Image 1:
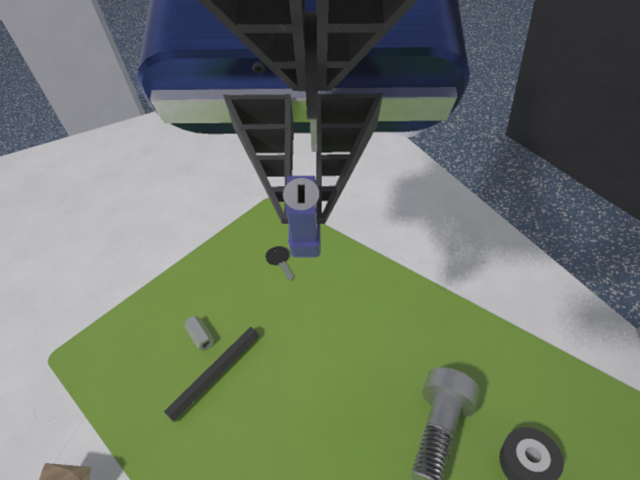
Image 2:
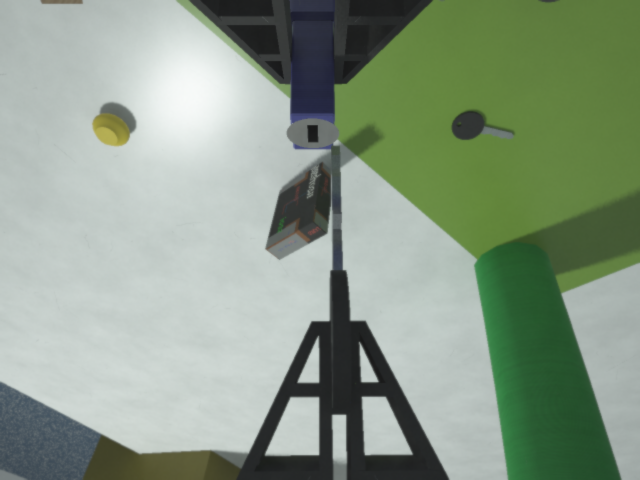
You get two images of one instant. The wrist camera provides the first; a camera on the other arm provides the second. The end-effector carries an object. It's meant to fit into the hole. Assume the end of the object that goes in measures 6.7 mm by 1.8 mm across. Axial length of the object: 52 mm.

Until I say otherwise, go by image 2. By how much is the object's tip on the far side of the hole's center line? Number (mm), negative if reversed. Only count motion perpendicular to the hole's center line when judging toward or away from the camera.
-11.7
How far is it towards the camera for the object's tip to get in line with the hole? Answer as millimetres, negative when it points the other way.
-11.7
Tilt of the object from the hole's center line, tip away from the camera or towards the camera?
towards
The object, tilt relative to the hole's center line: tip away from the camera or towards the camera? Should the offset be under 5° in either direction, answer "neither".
neither
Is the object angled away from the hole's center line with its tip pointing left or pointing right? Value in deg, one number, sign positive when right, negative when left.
-0.3
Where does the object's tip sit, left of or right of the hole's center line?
right
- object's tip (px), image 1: (314, 147)
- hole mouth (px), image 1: (301, 193)
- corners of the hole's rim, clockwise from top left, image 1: (297, 184), (304, 184), (304, 203), (297, 203)
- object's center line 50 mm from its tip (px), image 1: (311, 34)
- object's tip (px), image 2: (335, 147)
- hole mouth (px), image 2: (312, 134)
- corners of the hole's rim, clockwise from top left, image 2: (307, 124), (318, 124), (318, 142), (307, 142)
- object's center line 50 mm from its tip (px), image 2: (339, 405)
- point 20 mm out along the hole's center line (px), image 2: (312, 210)
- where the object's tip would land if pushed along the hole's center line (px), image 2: (334, 103)
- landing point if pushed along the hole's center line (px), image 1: (314, 164)
